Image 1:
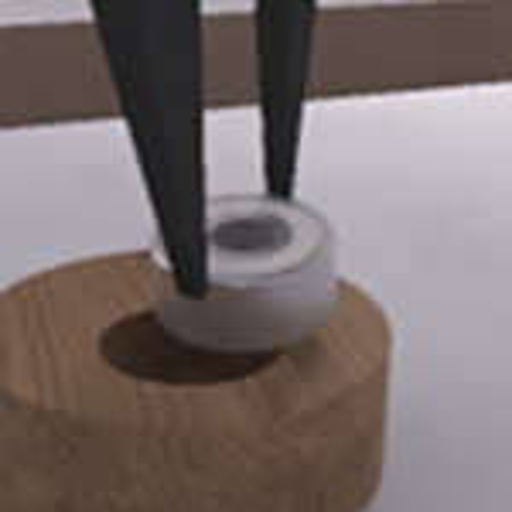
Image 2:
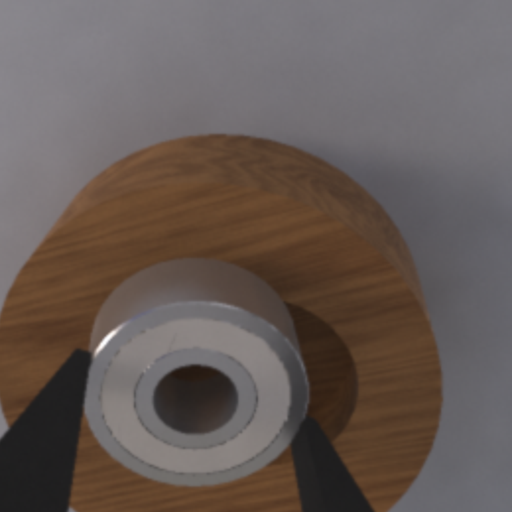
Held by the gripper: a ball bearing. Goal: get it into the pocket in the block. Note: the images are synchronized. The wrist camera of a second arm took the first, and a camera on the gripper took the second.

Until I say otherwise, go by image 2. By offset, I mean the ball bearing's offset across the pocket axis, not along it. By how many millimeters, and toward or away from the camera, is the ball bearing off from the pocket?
8.5 mm toward the camera.
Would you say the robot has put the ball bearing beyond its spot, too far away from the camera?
No
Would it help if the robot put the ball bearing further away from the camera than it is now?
Yes
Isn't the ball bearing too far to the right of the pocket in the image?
No
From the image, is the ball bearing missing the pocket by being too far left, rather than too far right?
Yes
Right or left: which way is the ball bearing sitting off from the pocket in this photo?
left
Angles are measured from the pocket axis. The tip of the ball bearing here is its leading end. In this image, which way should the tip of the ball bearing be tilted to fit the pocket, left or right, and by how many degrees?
Right, 9 degrees
